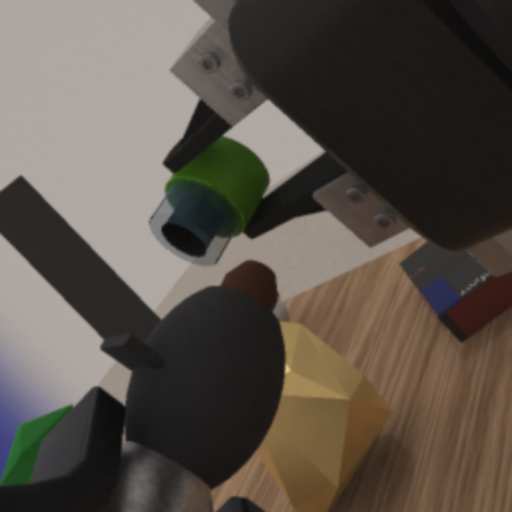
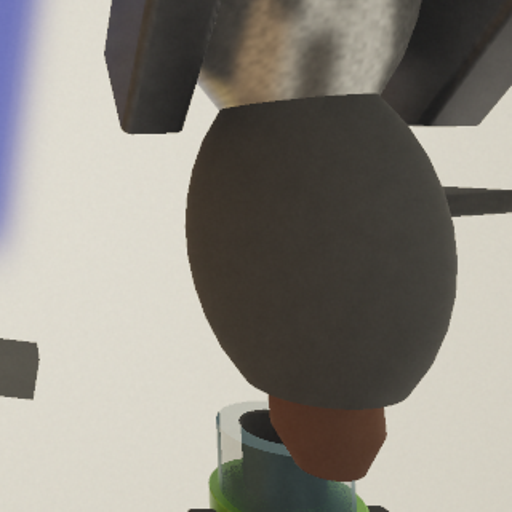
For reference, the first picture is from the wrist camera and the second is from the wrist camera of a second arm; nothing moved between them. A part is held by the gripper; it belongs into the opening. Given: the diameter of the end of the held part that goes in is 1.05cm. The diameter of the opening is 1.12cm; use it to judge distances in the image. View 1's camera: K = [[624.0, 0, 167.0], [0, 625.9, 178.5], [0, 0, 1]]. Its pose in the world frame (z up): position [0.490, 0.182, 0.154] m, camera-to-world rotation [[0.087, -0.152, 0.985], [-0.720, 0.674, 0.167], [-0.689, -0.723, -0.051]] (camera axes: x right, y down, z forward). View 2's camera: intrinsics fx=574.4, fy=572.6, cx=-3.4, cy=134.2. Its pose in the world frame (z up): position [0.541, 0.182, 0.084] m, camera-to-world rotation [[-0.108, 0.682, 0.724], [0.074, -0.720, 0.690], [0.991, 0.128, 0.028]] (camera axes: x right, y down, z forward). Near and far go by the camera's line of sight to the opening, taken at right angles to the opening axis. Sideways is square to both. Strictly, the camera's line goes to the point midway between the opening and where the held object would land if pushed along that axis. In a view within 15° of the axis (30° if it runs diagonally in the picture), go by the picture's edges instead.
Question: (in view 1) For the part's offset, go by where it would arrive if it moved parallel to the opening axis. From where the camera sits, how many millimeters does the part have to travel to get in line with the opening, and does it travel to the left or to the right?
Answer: 16.3 mm, to the left

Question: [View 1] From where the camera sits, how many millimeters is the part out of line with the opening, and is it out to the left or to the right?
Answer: 16.3 mm, to the right

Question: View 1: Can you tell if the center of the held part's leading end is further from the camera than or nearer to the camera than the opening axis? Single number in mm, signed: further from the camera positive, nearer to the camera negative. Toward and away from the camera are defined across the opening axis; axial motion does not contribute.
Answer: -23.0

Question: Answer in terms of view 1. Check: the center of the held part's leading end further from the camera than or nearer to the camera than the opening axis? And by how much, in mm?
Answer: 23.0 mm nearer

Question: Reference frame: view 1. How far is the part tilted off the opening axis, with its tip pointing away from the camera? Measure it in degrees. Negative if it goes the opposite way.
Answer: -1
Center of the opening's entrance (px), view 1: [183, 240]
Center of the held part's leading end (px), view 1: [259, 270]
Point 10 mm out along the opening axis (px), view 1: [161, 275]
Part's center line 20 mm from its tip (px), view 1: [214, 366]
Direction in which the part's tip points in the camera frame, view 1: [0.46, -0.74, 0.49]
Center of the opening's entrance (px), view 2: [281, 426]
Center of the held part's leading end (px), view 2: [329, 464]
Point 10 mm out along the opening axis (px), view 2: [278, 358]
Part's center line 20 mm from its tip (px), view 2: [310, 269]
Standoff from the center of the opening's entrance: 8.5 mm
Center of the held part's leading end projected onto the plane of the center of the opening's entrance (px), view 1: [277, 235]

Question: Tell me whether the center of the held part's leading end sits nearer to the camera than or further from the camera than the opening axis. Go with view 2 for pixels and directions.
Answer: Nearer

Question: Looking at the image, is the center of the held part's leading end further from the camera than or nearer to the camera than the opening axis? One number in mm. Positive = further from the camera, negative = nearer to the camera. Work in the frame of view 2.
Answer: -27.7

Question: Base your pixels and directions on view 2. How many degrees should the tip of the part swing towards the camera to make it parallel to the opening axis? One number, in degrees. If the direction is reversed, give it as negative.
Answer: 1
